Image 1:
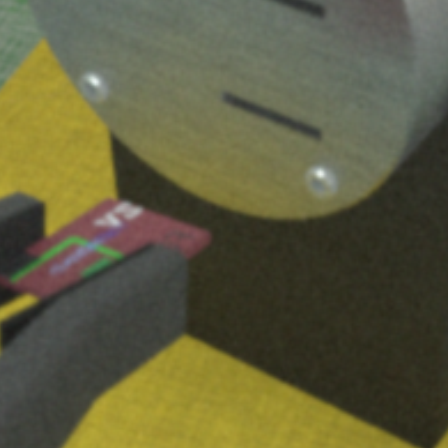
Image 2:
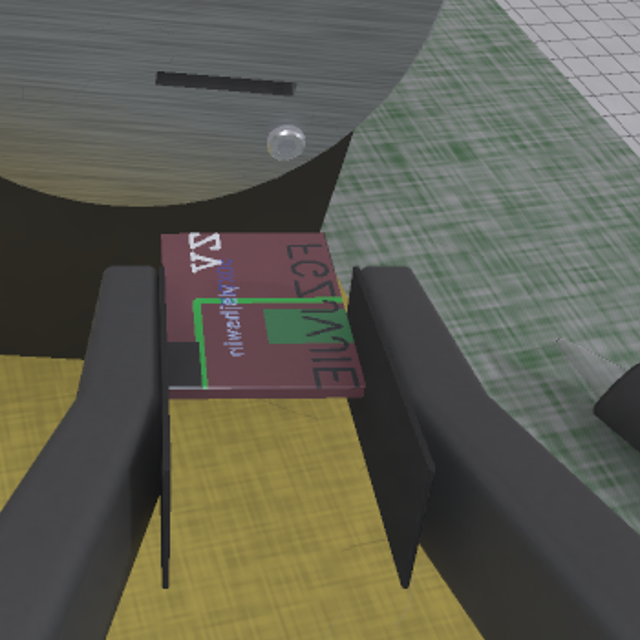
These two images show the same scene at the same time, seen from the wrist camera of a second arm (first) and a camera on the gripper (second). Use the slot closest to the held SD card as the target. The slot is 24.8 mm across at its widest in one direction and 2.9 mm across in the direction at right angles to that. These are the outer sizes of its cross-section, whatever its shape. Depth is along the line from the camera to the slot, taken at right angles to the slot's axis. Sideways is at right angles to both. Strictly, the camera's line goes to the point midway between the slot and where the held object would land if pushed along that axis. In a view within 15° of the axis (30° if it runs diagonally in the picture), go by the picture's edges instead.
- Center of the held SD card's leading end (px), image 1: [159, 218]
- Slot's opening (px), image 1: [271, 115]
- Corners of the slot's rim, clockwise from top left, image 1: [221, 90], [322, 130], [321, 141], [222, 101]
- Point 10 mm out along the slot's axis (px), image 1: [243, 140]
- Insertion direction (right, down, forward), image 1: [0.54, -0.61, 0.59]
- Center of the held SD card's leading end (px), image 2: [242, 238]
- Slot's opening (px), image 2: [226, 83]
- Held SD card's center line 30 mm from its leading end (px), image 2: [264, 382]
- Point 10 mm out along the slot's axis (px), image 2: [229, 119]
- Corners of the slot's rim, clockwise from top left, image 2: [157, 71], [297, 82], [293, 96], [155, 84]
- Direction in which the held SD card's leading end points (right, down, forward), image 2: [-0.01, -0.63, 0.77]
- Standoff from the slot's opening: 38 mm
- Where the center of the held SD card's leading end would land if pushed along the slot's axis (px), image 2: [226, 83]
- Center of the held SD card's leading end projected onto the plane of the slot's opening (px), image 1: [271, 115]

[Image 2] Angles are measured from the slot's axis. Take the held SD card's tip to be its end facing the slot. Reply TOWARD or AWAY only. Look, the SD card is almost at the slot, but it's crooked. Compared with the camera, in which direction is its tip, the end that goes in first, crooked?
AWAY

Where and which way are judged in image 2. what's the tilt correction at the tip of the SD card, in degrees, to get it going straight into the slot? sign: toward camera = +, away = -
+9°

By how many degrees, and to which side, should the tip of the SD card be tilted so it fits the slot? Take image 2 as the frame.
2° to the right

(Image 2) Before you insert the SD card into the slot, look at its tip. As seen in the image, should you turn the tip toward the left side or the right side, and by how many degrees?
The right side, 2 degrees

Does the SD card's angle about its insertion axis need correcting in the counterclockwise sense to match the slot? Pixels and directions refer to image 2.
No.

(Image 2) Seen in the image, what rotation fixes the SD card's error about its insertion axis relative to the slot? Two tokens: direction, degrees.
clockwise 6

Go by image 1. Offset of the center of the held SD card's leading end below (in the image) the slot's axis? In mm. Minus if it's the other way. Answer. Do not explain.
0
